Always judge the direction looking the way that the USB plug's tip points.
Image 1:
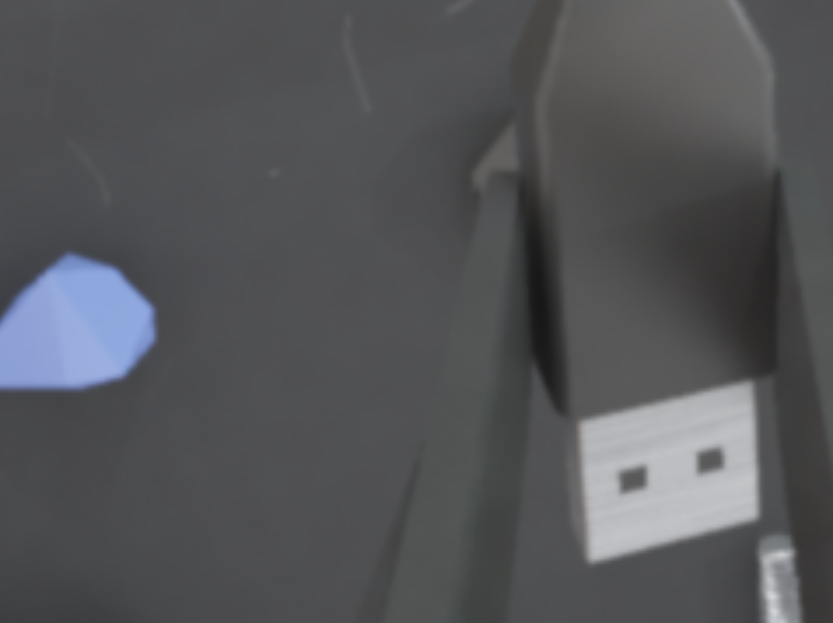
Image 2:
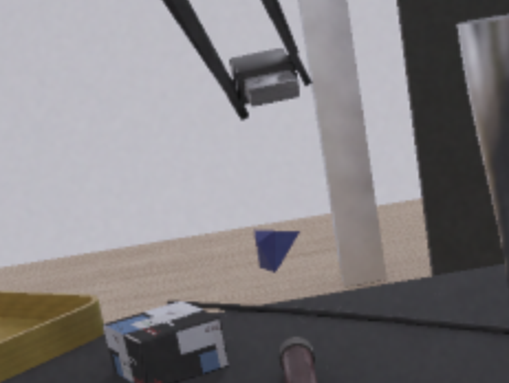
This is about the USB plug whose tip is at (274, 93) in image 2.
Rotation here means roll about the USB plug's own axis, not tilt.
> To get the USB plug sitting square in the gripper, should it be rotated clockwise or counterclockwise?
clockwise

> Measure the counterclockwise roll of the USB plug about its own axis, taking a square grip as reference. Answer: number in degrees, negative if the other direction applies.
16.8
